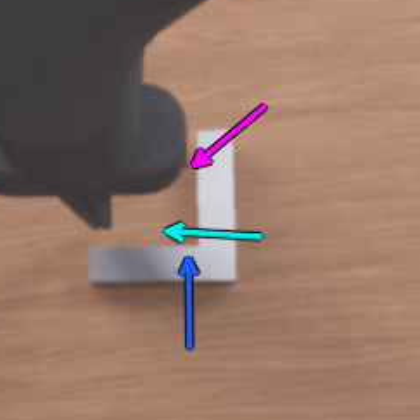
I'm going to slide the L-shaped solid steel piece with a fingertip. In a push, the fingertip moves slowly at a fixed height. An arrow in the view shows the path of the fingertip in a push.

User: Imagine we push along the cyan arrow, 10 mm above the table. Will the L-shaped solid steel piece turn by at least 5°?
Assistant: No
